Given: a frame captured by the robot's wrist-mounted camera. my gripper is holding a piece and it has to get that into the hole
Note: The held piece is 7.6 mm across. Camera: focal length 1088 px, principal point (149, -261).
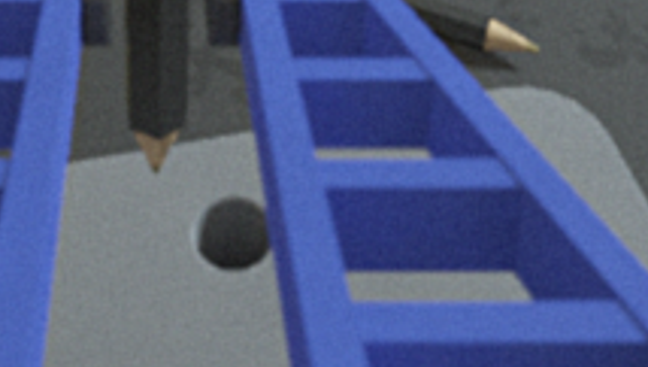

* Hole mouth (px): (232, 233)
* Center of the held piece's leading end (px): (155, 171)
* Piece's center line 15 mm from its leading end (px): (156, 86)
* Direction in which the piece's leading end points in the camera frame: [0.00, 0.85, 0.53]
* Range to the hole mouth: 15.5 cm
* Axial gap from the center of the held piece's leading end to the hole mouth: 17 mm
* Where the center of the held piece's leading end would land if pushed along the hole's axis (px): (170, 255)

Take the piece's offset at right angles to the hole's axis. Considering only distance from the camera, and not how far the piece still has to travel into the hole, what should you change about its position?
Move it farther from the camera
